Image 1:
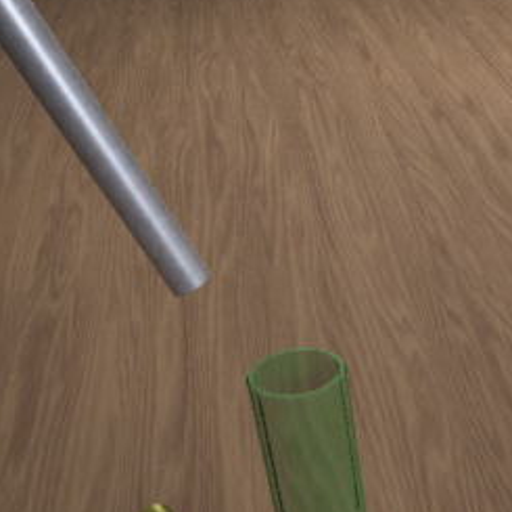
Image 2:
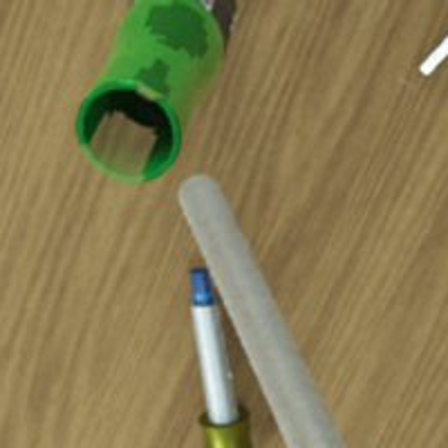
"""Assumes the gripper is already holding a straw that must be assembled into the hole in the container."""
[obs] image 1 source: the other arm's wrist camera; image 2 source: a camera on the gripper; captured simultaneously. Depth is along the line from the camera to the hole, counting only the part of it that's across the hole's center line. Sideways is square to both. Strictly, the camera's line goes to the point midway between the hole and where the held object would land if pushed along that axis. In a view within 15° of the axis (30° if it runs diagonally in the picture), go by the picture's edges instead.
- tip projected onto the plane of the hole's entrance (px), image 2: x=209, y=159
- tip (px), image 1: x=192, y=284
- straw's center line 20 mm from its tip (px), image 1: x=114, y=169
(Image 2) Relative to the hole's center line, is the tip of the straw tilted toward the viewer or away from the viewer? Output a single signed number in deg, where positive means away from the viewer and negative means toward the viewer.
-5
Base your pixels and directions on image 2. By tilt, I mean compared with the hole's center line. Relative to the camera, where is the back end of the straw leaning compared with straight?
Away from the camera
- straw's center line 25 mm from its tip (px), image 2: x=239, y=279
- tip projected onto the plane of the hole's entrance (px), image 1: x=217, y=389
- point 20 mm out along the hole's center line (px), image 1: x=277, y=262
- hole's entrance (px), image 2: x=128, y=133
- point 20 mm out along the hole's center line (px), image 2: x=111, y=167
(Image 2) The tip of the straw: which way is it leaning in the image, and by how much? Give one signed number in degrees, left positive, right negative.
22°
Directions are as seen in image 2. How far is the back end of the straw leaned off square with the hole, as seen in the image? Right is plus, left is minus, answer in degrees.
22°
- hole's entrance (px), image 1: x=296, y=371
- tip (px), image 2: x=199, y=193
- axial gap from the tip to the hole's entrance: 19.3 mm
